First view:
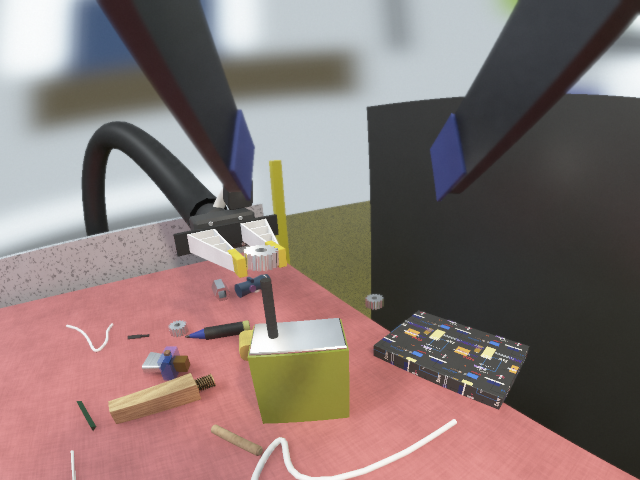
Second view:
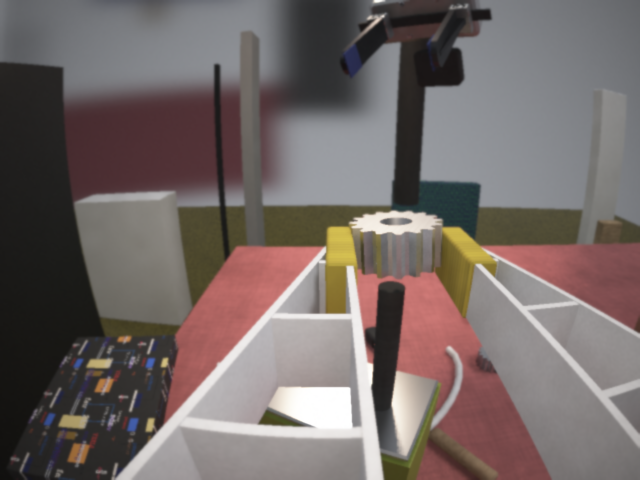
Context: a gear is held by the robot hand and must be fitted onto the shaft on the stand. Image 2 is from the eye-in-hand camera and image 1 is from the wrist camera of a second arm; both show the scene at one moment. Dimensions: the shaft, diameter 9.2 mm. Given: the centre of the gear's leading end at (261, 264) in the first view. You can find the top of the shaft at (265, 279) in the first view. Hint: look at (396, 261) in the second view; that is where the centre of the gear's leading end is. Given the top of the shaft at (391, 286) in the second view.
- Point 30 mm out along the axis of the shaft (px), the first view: (261, 244)
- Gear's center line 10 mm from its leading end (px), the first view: (261, 253)
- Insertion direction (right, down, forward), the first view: [0.06, 0.95, 0.30]
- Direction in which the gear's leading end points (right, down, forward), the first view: [-0.02, 0.95, 0.30]
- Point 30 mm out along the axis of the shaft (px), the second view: (397, 198)
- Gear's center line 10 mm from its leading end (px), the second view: (396, 230)
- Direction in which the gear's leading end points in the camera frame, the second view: [0.07, 0.96, 0.26]
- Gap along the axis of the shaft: 11.4 mm
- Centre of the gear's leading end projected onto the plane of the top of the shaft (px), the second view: (394, 294)
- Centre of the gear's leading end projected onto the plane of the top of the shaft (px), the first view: (263, 277)
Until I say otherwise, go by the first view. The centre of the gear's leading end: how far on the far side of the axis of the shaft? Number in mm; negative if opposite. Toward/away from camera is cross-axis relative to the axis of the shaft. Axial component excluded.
+4.9
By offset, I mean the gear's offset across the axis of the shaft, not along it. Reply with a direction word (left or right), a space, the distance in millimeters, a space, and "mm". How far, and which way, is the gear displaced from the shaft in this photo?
left 1.6 mm
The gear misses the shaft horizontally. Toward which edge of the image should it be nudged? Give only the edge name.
right
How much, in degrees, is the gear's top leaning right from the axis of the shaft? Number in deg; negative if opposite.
+4
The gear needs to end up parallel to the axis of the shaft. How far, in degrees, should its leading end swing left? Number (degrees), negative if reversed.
-4
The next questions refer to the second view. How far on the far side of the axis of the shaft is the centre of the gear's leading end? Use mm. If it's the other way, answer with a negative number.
-5.1
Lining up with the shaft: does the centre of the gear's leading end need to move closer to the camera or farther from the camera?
Farther
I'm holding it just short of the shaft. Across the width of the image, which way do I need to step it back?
To the left.
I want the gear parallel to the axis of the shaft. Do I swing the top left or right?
Right
